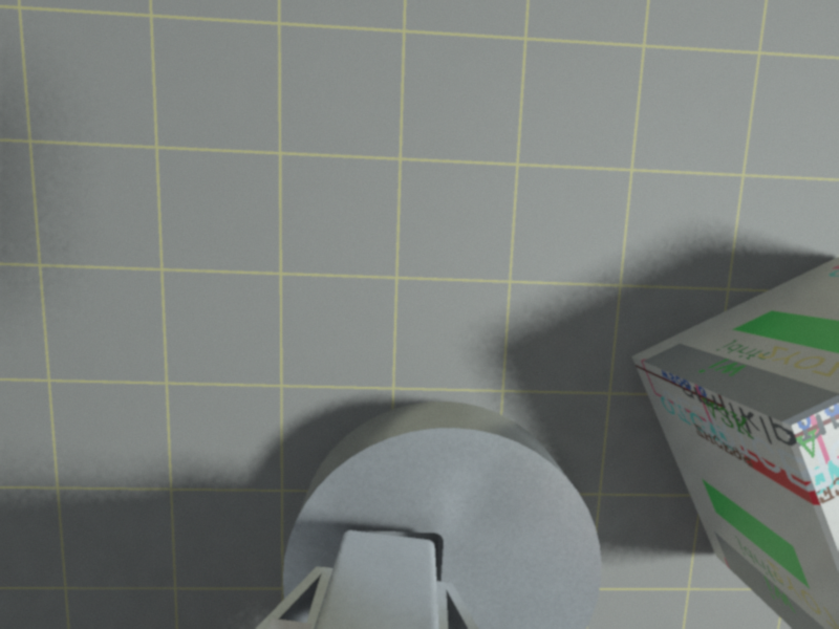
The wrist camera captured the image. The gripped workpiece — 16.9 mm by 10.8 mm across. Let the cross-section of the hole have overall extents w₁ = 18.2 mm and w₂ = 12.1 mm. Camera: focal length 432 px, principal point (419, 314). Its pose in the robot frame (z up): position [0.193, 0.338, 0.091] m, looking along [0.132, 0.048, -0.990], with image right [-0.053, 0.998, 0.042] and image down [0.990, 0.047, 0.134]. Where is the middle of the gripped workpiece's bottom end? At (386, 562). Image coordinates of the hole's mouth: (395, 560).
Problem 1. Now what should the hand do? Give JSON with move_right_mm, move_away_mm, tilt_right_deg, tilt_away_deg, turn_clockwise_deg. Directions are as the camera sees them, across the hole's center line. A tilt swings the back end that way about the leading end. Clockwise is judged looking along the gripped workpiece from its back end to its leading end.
{"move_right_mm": 1.8, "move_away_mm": 2.0, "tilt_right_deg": 3, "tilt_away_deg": 5, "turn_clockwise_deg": -4}
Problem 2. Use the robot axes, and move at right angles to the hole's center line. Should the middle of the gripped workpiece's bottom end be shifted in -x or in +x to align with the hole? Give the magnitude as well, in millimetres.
2.0 mm +x
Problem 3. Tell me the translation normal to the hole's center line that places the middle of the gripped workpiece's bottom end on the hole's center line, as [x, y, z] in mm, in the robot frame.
[2.0, 1.8, 0.0]
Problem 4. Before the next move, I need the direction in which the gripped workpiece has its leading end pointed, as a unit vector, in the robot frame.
[0.09, 0.05, -1.00]
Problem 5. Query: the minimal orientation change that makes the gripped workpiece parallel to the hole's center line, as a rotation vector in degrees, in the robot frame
[-3, 5, 0]
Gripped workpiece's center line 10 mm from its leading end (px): (381, 600)
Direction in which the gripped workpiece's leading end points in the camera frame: [0.00, -0.05, 1.00]
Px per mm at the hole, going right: 5.2
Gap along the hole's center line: 3.2 mm
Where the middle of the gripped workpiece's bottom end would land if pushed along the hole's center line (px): (386, 550)
